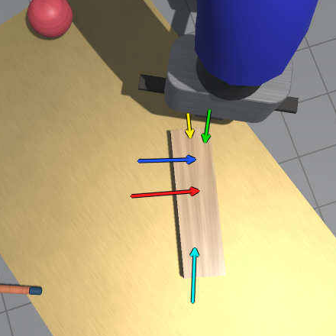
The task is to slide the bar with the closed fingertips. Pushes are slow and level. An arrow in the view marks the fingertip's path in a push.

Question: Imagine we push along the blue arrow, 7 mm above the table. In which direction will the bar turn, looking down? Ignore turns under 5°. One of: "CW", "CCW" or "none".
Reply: CW
